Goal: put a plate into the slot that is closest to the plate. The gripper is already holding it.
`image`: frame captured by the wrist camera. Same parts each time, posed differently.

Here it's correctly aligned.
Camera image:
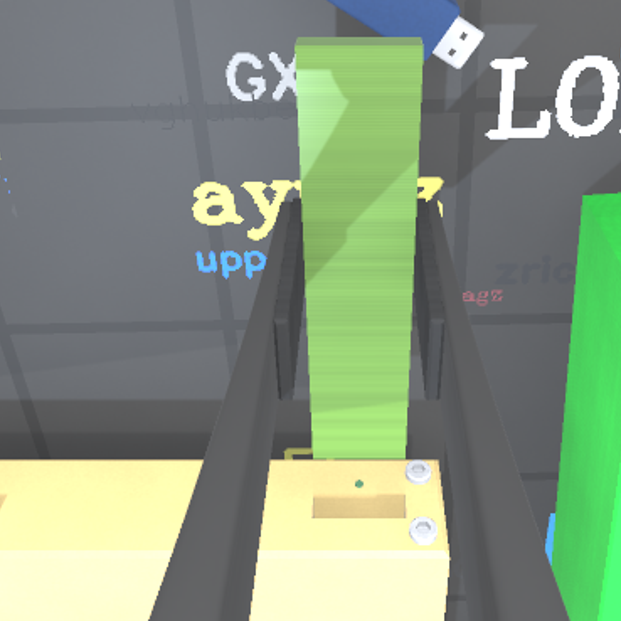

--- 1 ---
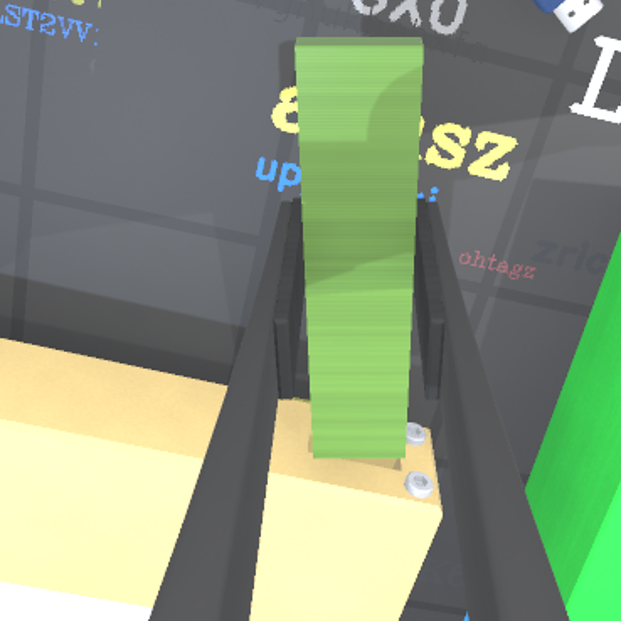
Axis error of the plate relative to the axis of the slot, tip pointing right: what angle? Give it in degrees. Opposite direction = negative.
13

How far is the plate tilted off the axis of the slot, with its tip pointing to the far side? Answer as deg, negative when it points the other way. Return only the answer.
10

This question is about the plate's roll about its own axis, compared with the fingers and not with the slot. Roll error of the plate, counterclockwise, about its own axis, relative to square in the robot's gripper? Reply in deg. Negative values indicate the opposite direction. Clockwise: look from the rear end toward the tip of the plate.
0

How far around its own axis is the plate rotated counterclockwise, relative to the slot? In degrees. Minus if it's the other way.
0
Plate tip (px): [359, 450]
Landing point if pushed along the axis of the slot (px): [354, 463]

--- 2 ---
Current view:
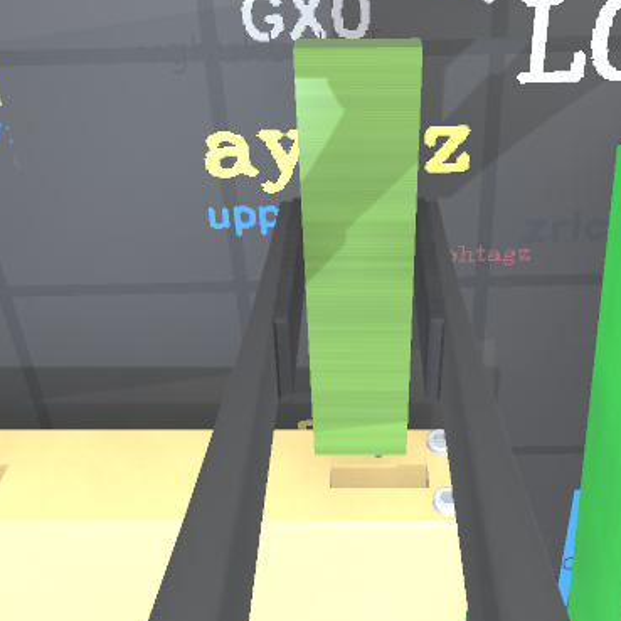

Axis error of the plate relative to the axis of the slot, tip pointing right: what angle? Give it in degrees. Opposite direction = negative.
0

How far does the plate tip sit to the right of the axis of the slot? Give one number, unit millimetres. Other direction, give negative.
-4.2

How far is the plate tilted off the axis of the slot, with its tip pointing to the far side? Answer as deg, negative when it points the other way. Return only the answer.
1

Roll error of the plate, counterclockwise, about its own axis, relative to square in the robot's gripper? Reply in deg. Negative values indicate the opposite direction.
0

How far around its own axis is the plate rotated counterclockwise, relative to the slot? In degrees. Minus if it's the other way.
0
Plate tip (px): [360, 446]
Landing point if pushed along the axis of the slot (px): [360, 463]

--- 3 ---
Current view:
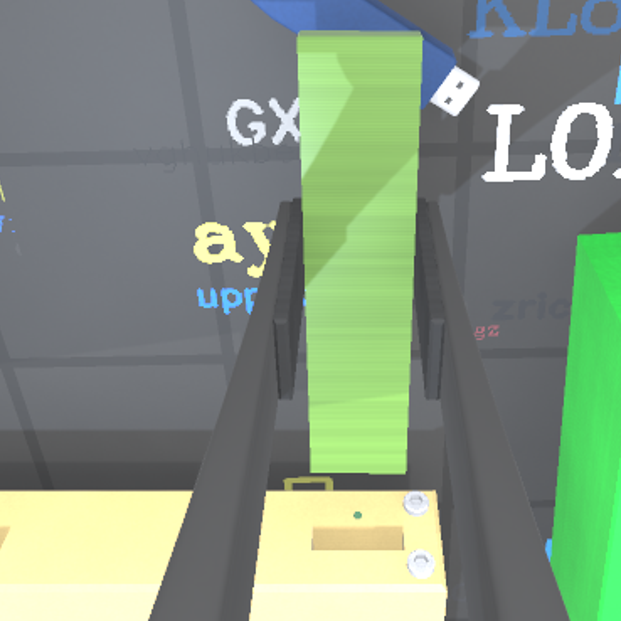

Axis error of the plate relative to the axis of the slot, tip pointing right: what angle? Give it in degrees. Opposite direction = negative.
0

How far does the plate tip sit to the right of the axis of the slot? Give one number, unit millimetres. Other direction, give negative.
0.2

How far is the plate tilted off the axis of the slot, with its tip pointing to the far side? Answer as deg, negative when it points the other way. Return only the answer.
-5

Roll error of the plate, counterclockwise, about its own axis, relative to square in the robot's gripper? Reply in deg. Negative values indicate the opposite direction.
0

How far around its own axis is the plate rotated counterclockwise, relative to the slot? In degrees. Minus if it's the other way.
0
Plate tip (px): [358, 465]
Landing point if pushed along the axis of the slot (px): [358, 547]

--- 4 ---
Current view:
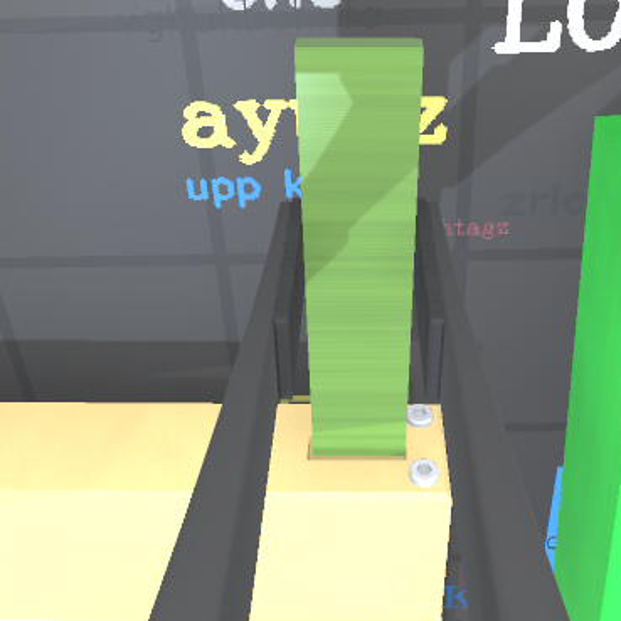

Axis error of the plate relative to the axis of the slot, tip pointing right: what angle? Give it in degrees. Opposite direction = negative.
0

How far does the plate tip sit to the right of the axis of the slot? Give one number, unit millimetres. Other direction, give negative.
0.5

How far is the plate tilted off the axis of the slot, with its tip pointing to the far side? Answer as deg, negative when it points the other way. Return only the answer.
1

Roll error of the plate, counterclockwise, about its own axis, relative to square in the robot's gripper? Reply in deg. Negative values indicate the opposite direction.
-1

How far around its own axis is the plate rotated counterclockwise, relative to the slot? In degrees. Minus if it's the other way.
0
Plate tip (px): [359, 447]
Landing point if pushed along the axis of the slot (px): [359, 448]

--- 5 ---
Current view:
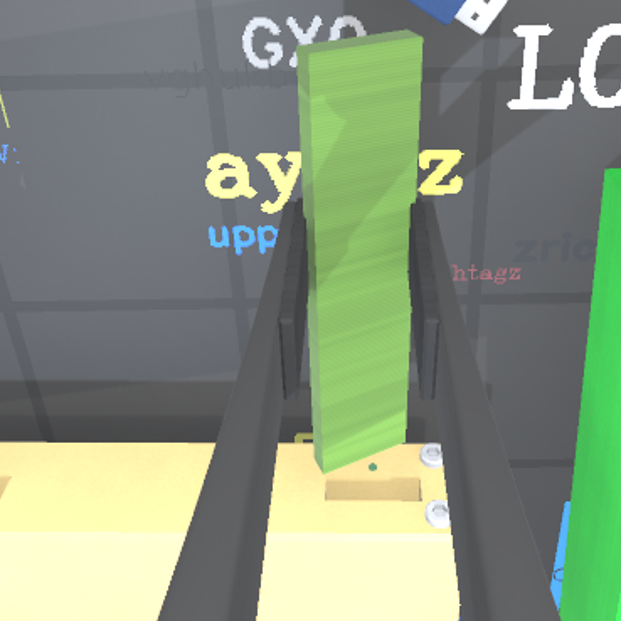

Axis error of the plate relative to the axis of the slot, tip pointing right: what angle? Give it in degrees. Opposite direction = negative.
0

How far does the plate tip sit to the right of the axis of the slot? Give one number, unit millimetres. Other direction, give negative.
-3.0

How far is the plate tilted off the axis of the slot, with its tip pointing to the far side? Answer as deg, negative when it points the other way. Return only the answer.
1

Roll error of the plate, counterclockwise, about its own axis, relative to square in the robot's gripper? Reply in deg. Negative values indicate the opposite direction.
27

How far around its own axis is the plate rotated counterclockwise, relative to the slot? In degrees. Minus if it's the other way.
27
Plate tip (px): [360, 450]
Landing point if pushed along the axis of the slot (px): [359, 485]

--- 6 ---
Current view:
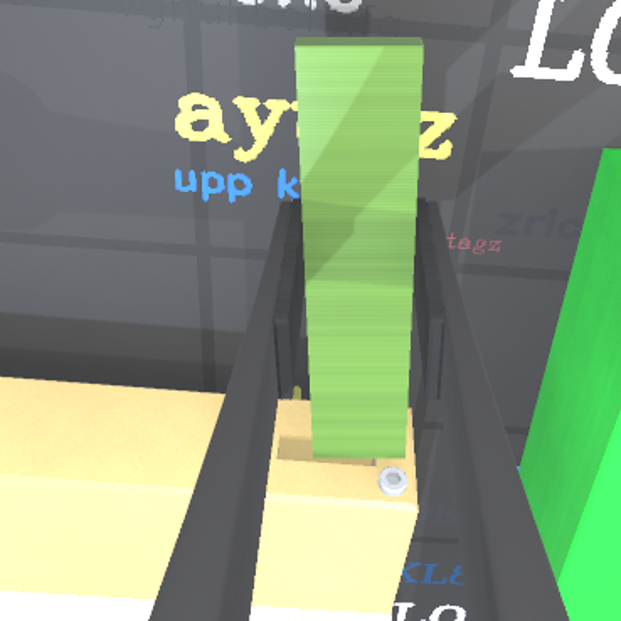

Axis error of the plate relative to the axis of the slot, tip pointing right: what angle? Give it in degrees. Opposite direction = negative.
7

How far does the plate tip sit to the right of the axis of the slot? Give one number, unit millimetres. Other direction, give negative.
7.0

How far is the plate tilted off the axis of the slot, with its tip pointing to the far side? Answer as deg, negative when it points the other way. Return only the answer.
-5

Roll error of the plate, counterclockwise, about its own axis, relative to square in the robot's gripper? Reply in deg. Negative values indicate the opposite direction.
0

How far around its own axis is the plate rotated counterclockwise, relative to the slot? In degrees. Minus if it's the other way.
0
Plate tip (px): [359, 450]
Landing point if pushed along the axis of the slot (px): [358, 454]

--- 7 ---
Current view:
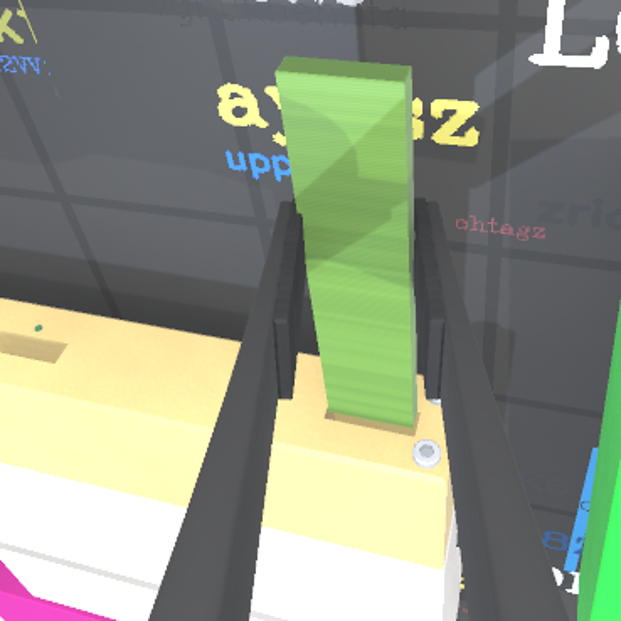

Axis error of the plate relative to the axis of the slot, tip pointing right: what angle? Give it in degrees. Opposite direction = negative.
0

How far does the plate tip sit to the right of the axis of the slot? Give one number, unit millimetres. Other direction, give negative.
0.3

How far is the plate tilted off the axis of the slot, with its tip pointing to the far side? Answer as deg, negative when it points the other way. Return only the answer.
0

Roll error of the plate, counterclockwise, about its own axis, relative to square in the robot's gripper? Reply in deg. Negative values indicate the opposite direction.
-15

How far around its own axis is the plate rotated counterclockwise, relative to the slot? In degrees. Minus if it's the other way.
0
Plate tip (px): [373, 411]
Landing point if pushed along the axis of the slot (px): [373, 413]
